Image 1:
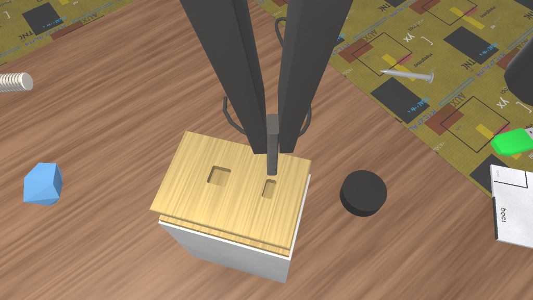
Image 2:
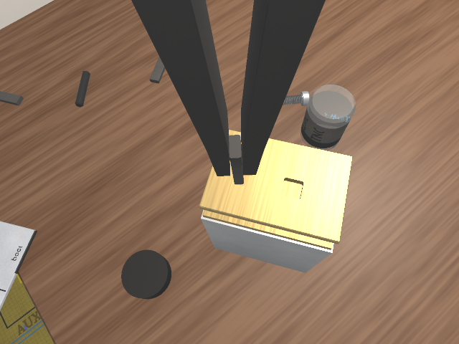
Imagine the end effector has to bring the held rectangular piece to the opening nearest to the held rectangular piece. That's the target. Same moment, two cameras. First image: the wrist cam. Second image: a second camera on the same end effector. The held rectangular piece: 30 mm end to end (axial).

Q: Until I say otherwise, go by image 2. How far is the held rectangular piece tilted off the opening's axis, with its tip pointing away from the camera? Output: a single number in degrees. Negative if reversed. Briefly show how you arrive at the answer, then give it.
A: If it were straight, the held rectangular piece would be seen about 23° from end-on
It's seen about 19° from end-on
Its tail end leans 23 - 19 = 4° closer to the camera, so its tip points farther from the camera
Answer: 4
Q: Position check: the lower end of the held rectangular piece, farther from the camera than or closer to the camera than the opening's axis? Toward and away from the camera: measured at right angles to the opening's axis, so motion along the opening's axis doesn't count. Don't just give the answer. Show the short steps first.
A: Image 2: tip at (238, 174), opening at (242, 176)
Image 1: tip at (271, 166), opening at (269, 188)
Let g be the gap along the axis, d the offset away from image 2's camera, and s the offset to the right in image 2
s ≈ -1.5 mm
In image 2 it looks 0.7 mm out along the axis: 0.38 g + 0.92 d + 0.01 s = 0.7
In image 1 it looks 9.5 mm out along the axis: 0.38 g - 0.93 d = 9.5
Solving: g = 13.4 mm, d = -4.7 mm
Answer: closer
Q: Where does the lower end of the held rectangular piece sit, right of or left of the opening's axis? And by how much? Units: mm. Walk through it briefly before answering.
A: Tip at (238, 174), opening at (242, 176)
Gap along the axis ≈ 13.5 mm
Pushed straight in, it lands at (239, 185)
Its miss has a component of 3.1 px left
Scale that way ≈ 2.11 px/mm
Offset = 3.1 / 2.11 = 1.5 mm
Answer: 1.5 mm left
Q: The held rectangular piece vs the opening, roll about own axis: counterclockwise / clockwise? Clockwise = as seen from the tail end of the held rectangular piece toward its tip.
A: counterclockwise
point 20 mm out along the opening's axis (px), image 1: (268, 169)
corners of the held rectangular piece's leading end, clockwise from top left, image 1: (266, 157), (276, 157), (277, 175), (267, 175)
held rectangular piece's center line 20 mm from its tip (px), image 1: (272, 140)
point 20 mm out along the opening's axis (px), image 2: (241, 158)
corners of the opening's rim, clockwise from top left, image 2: (239, 166), (249, 168), (244, 186), (234, 184)
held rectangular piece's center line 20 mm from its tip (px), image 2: (236, 157)
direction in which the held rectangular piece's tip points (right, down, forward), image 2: [0.07, 0.34, 0.94]
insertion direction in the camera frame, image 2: [0.05, 0.39, 0.92]
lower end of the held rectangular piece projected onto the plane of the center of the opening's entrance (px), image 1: (272, 179)
